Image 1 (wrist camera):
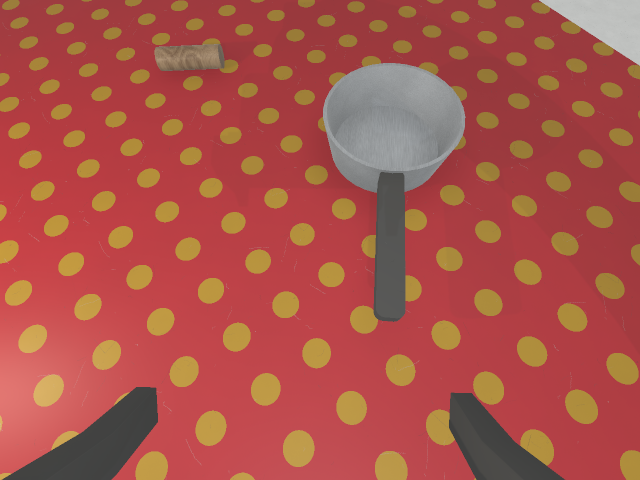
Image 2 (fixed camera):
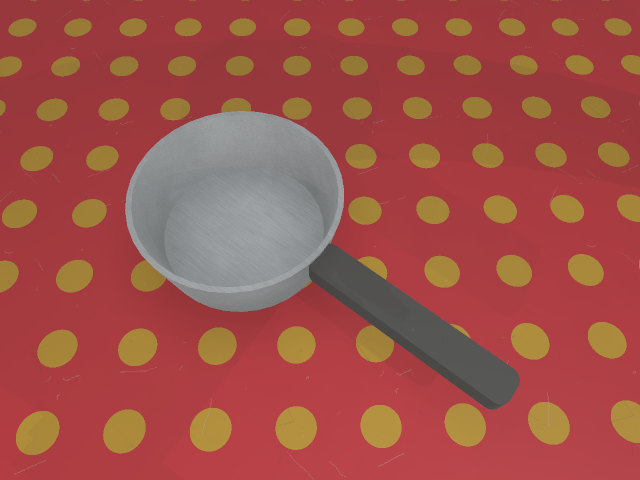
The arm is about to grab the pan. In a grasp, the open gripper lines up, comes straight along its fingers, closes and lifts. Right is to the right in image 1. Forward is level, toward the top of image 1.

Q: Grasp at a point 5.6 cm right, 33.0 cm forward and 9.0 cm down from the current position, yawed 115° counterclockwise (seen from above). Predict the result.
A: The fingers miss it, and close on air.
